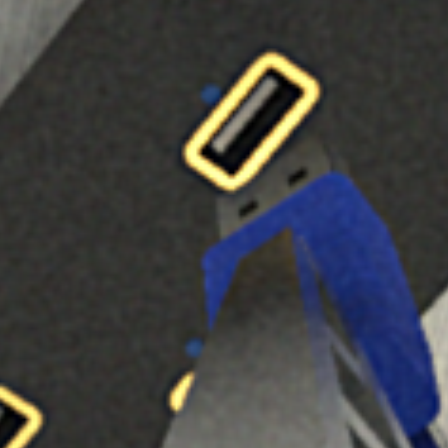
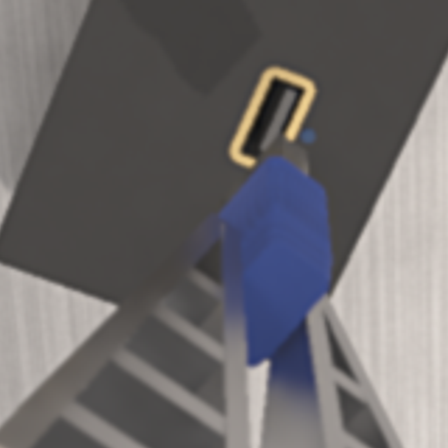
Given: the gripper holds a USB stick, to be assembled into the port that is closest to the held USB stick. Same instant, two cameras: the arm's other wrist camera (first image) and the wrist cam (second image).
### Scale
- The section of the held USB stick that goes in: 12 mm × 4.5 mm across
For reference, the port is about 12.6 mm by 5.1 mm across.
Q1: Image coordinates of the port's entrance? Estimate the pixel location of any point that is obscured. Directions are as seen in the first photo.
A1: (251, 122)
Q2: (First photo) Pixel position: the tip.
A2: (280, 182)
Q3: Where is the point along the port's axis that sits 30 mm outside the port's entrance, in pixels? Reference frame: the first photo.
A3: (288, 263)
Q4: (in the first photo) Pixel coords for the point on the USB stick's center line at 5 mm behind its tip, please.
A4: (286, 207)
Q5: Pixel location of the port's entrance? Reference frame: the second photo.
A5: (272, 121)
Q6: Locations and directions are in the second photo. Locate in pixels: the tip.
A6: (264, 175)
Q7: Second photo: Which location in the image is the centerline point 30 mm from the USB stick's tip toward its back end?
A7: (264, 282)
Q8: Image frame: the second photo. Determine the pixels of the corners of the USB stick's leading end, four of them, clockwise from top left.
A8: (280, 131), (307, 151), (248, 219), (221, 199)
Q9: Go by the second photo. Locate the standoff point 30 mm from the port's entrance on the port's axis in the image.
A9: (269, 216)
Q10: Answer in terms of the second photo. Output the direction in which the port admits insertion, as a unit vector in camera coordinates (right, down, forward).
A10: [-0.03, -0.34, 0.94]
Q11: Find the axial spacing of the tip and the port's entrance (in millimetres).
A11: 16.0 mm
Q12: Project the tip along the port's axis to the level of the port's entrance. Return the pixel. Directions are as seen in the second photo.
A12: (265, 127)
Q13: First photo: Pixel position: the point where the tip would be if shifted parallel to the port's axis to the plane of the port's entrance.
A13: (262, 115)
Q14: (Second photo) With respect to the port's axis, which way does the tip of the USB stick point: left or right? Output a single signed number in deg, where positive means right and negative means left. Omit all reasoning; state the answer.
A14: -1
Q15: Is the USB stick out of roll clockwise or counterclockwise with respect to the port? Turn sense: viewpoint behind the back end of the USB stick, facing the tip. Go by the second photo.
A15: clockwise
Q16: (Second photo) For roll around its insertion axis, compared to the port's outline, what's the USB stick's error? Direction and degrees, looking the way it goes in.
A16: Clockwise 16°
